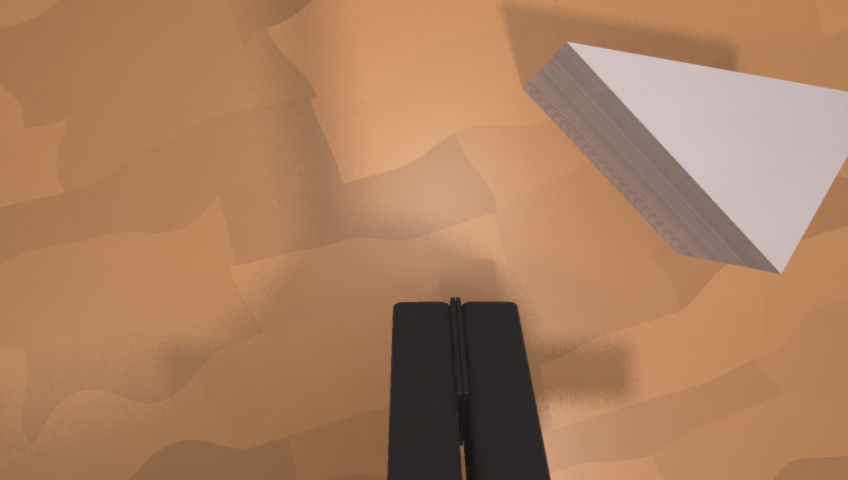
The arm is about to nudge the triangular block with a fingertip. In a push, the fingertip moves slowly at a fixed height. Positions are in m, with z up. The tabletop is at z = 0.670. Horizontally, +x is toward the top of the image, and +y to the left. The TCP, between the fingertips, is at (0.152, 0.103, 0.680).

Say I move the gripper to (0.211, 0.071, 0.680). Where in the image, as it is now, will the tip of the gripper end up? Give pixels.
(590, 75)

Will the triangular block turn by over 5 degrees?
Yes.

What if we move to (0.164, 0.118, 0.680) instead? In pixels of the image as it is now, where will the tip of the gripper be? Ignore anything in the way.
(391, 273)

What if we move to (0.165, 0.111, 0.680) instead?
(423, 268)

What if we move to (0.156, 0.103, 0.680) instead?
(453, 305)
